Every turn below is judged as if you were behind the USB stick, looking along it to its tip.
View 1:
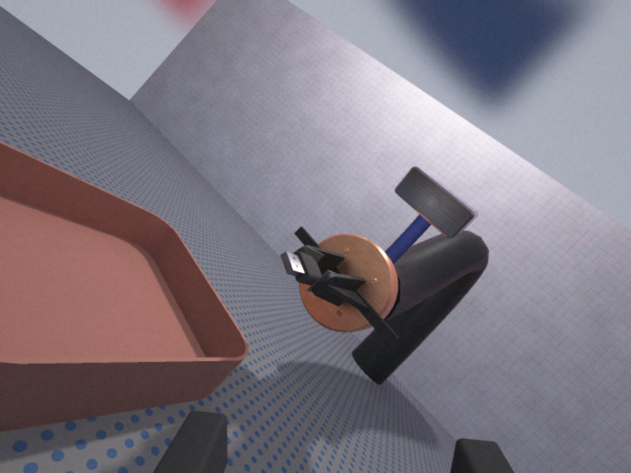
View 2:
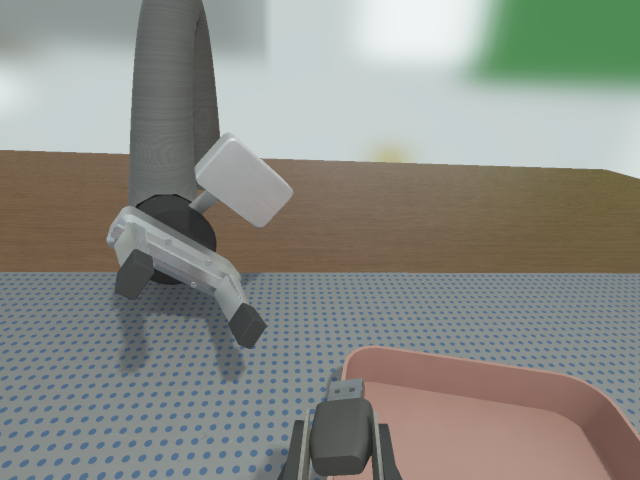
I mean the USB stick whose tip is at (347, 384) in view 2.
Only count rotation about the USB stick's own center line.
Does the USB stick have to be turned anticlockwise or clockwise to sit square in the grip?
Clockwise
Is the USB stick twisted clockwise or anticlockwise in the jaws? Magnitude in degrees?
Anticlockwise, 15°
